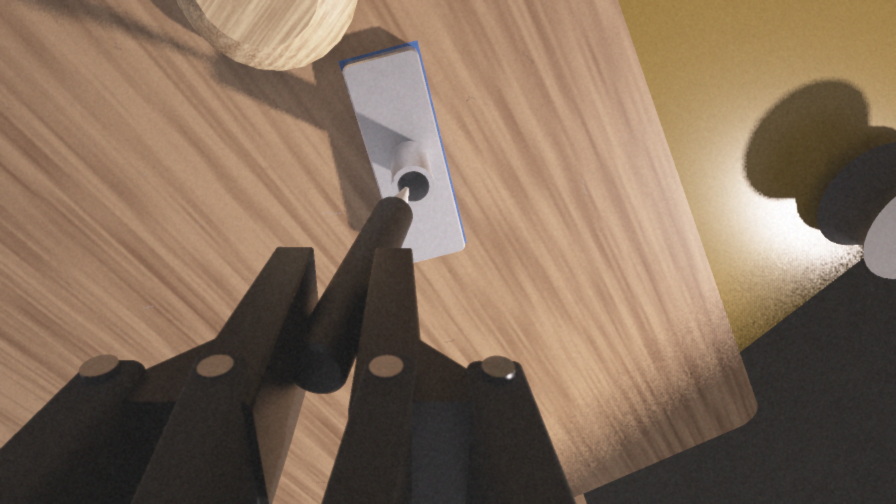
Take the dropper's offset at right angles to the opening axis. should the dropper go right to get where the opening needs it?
yes

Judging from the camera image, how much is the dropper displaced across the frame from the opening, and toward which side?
2.3 mm toward the left

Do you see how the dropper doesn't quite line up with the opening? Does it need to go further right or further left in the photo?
It needs to go further right.

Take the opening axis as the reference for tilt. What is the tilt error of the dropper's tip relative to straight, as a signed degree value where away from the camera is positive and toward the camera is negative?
+2°

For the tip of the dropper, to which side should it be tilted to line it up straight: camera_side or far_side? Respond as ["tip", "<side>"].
["tip", "camera_side"]

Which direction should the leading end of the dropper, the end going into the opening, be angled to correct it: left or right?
left
